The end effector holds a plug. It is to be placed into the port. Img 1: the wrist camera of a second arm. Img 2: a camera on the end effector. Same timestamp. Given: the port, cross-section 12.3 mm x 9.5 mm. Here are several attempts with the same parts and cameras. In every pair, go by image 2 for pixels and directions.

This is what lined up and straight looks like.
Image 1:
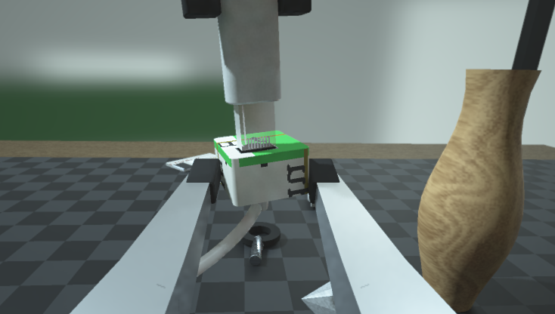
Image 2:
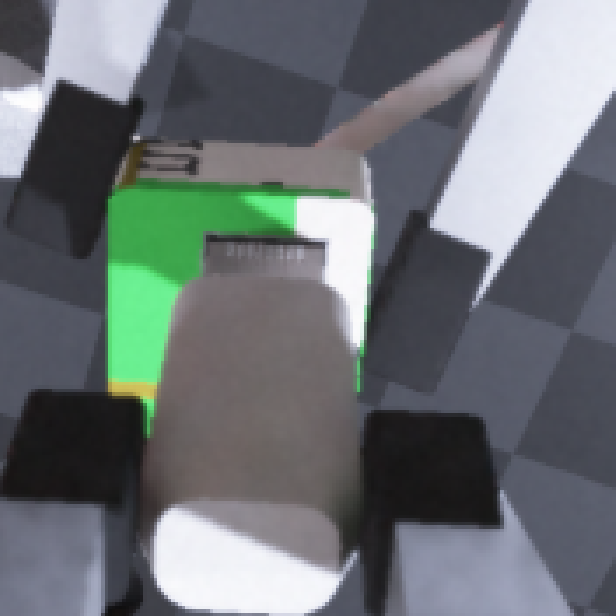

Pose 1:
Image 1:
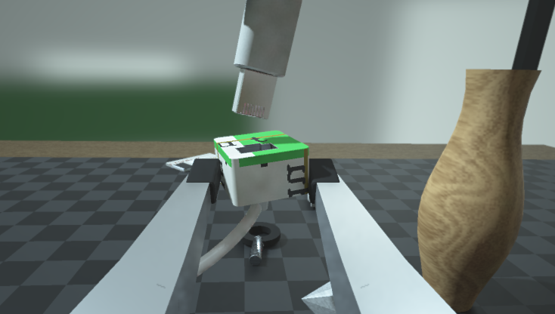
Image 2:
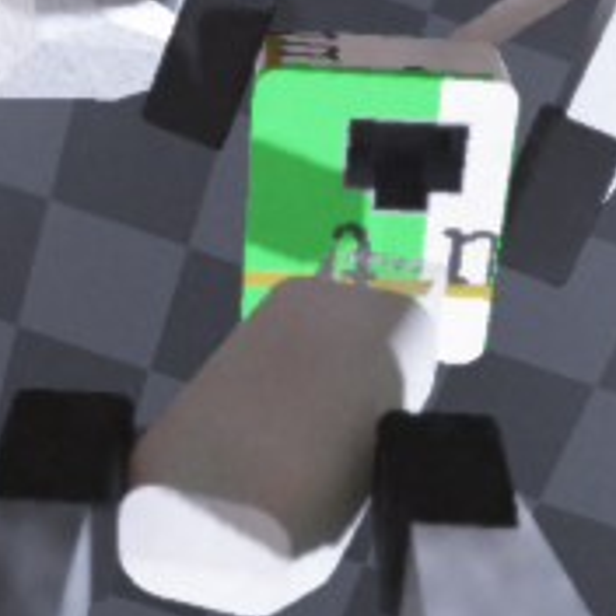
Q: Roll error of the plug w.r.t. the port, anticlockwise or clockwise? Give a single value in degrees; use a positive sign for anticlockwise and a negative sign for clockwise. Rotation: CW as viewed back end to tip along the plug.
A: 0
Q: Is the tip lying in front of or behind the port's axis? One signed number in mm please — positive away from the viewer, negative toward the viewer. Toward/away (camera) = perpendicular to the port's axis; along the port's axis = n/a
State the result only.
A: 10
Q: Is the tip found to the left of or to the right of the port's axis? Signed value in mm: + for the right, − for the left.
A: -4
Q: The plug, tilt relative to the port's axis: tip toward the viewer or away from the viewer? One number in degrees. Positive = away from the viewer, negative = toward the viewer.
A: 4
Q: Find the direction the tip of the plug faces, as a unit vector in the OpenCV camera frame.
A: [0.33, -0.49, 0.81]

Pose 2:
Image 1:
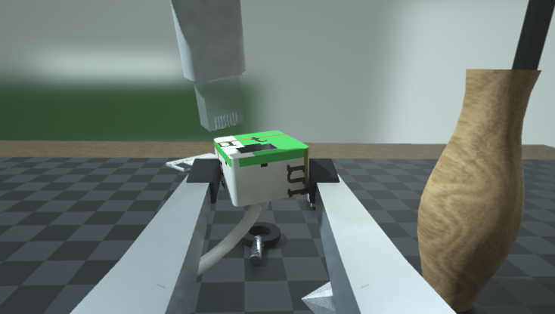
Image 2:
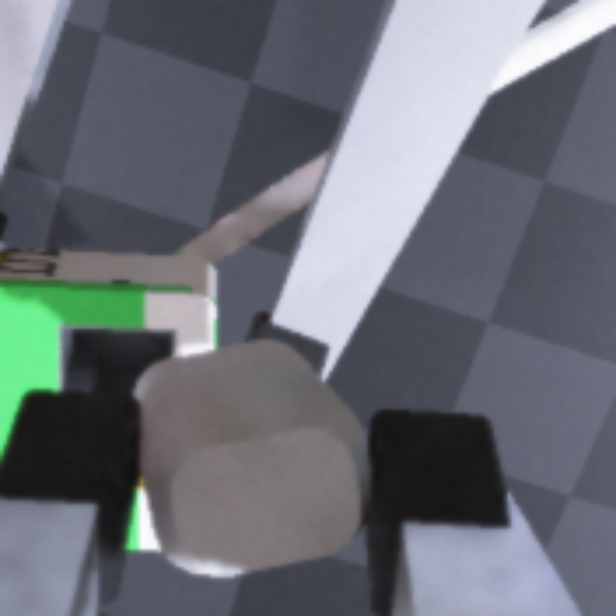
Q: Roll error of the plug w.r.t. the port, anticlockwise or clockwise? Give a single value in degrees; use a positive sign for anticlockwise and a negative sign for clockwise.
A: 13
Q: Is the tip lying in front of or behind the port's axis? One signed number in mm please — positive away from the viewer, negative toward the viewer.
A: -1
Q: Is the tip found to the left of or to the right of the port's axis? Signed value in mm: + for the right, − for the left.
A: 11
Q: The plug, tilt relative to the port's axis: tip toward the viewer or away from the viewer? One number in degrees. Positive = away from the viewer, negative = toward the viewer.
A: 10
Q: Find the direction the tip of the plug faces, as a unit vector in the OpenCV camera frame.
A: [-0.09, -0.24, 0.97]
